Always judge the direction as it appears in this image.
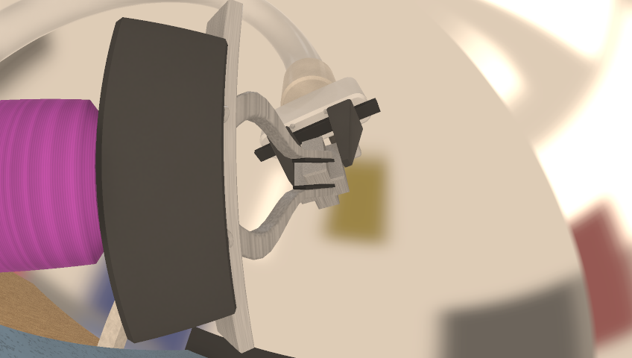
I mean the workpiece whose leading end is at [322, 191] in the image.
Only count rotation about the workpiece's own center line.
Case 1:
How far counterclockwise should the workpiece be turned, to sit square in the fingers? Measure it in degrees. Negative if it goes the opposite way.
+7.5
